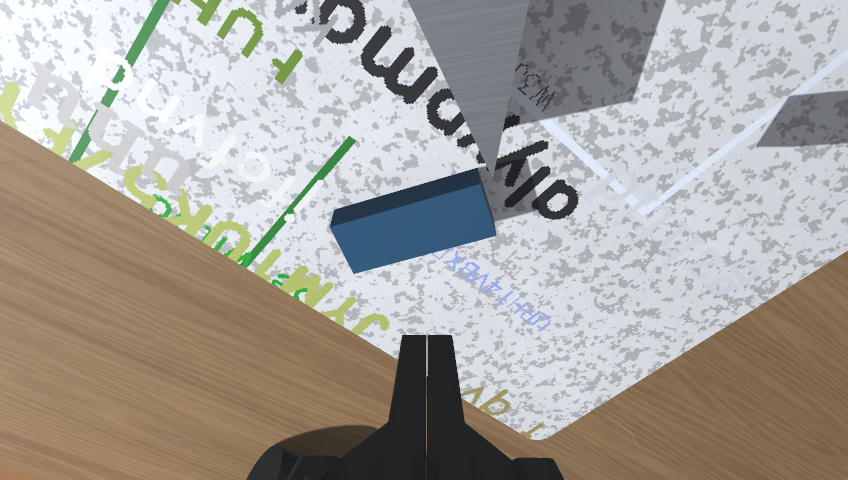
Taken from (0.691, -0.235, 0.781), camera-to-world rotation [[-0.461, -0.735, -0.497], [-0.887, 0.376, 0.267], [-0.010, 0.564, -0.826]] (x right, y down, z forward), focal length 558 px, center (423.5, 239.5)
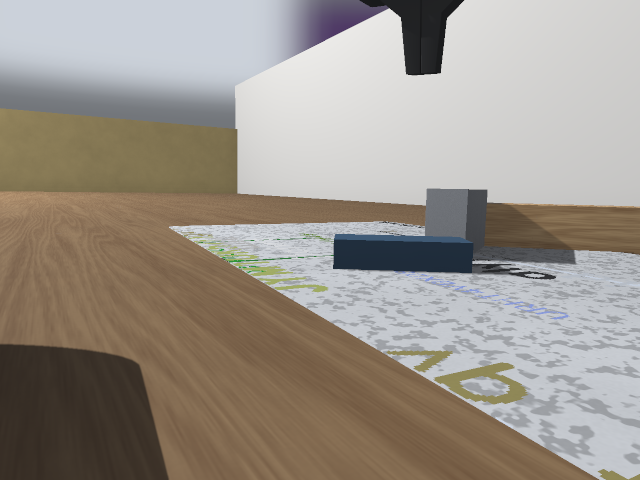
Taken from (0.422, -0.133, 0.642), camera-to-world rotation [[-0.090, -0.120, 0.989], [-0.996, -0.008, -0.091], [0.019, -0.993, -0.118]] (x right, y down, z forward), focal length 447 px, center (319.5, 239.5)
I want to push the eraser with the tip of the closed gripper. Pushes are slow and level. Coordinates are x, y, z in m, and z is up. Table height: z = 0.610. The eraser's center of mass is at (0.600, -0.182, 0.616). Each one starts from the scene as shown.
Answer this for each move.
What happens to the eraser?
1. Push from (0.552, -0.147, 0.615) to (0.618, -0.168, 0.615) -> It slides, and turns clockwise by about 55° (seen from above).
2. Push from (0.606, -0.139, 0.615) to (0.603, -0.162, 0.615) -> It slides along with almost no turn.
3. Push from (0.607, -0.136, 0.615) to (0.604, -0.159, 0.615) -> It slides along with almost no turn.
